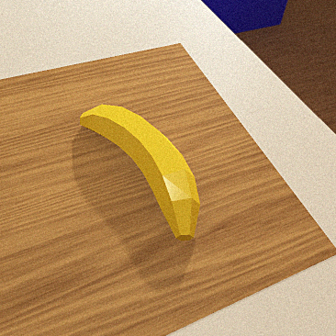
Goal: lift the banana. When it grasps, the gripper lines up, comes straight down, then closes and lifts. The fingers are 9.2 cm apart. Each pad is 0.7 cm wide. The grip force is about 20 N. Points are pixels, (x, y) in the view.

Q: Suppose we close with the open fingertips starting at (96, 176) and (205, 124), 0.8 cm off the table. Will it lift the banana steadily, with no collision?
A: Yes.
